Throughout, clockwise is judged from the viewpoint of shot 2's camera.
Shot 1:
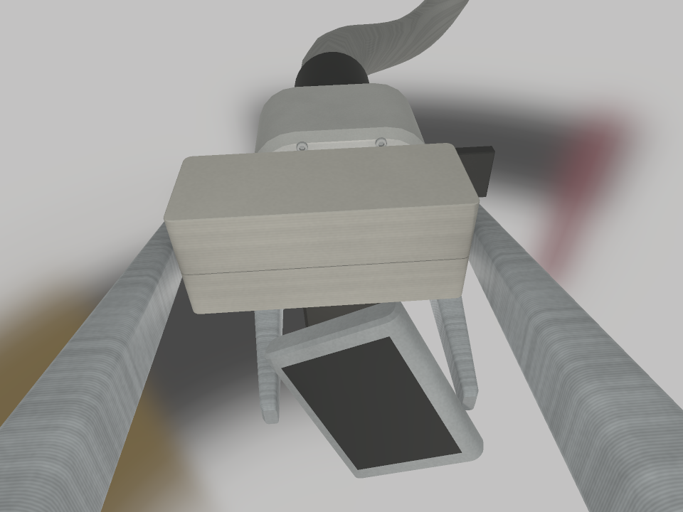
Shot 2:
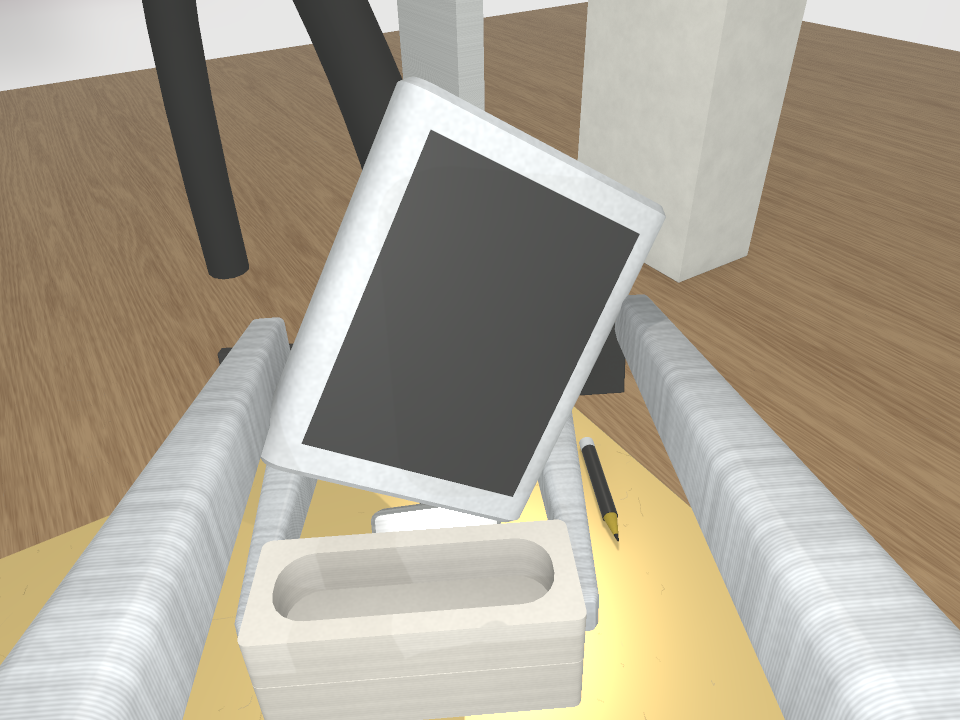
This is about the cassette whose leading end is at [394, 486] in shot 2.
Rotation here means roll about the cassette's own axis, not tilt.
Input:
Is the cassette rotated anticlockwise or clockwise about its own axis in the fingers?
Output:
anticlockwise
